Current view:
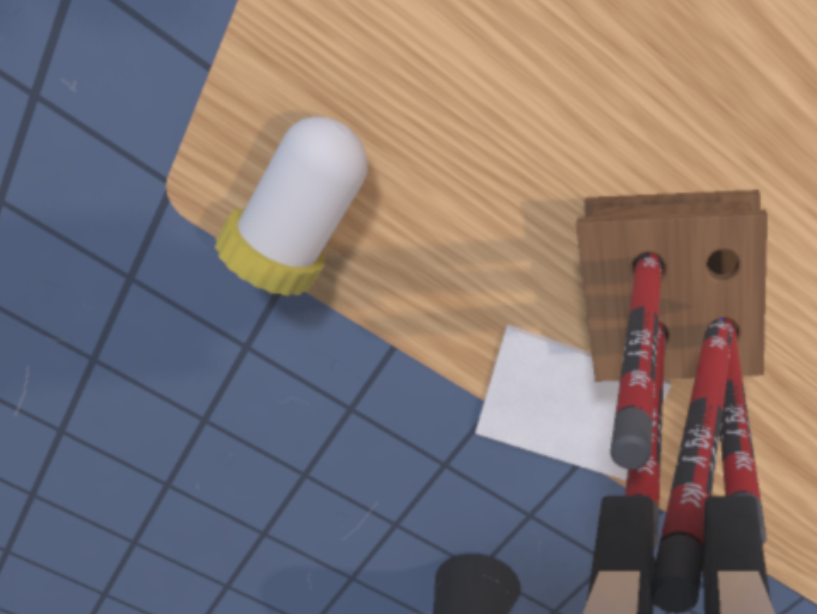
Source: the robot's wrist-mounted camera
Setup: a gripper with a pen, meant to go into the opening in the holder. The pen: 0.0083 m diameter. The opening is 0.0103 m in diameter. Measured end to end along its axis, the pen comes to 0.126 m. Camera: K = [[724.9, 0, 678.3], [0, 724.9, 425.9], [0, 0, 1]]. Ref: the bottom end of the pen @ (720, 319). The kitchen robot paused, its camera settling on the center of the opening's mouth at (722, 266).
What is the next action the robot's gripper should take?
Swing the pen's back end 6° right and 4° away from the camera, pivoting on its leading end. Shift the pen 2.6 mm right and 12.6 mm toward the camera. Then guide it straight in.

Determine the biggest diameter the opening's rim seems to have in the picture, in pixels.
33 px

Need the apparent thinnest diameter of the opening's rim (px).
31 px

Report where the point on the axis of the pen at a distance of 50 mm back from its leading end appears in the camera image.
(708, 390)

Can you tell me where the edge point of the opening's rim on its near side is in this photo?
(720, 250)

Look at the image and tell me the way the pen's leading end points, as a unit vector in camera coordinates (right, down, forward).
[0.11, -0.49, 0.86]

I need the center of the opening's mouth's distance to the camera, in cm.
23.6 cm

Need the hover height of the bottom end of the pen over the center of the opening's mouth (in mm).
12.0 mm

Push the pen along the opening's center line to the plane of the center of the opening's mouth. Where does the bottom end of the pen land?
(719, 303)

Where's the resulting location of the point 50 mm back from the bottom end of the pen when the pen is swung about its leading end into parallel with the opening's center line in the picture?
(730, 400)
